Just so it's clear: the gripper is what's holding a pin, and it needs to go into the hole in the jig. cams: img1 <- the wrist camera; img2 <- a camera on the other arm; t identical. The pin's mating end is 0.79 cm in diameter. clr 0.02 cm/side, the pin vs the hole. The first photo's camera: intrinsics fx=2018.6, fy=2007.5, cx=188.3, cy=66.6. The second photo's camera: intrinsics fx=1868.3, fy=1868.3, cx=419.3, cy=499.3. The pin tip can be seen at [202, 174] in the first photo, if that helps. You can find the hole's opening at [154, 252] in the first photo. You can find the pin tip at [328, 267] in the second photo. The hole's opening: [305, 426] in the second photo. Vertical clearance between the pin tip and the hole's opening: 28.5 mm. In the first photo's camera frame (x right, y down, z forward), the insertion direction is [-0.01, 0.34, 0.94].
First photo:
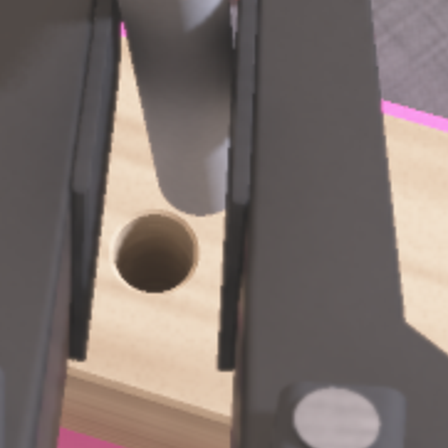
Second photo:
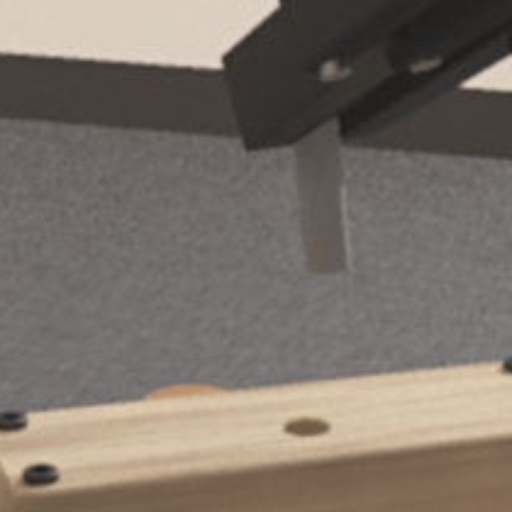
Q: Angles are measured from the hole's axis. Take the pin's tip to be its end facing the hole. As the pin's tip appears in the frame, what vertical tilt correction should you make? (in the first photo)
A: Tip tilted up
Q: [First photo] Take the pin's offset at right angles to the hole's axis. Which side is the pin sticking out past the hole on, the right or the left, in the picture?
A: right
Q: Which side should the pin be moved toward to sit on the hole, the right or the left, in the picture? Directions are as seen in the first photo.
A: left
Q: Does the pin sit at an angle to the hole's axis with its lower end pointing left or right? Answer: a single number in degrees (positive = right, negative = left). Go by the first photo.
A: 4
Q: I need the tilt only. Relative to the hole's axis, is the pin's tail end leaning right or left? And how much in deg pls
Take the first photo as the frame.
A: 4° left
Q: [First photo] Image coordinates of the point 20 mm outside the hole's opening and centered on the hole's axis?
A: [153, 197]
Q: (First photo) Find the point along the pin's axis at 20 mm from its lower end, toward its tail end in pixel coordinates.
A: [187, 83]
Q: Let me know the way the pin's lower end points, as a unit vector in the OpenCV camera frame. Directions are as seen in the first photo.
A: [0.06, 0.41, 0.91]
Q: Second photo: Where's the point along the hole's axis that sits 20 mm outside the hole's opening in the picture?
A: [306, 318]
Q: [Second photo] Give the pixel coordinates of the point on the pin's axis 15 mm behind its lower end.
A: [319, 181]
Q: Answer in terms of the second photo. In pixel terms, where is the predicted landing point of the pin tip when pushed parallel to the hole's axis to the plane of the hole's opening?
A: [326, 422]
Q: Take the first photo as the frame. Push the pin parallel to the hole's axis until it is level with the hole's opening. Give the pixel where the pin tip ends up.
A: [196, 255]
